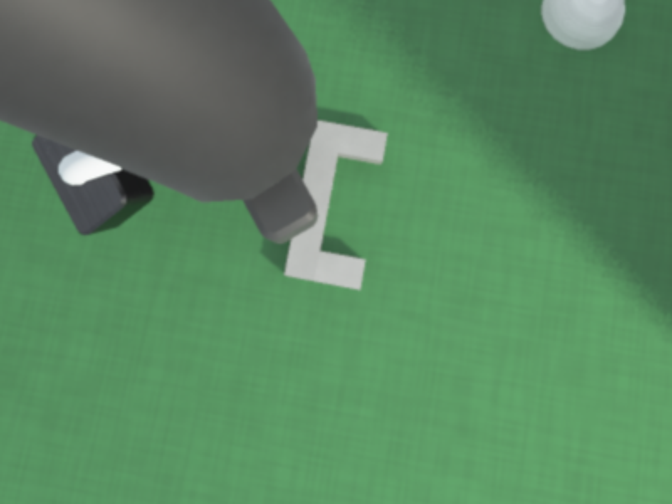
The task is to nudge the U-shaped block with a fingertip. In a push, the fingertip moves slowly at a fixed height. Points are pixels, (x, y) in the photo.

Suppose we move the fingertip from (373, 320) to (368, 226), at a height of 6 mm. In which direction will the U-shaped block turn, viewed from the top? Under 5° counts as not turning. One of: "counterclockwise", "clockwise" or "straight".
straight
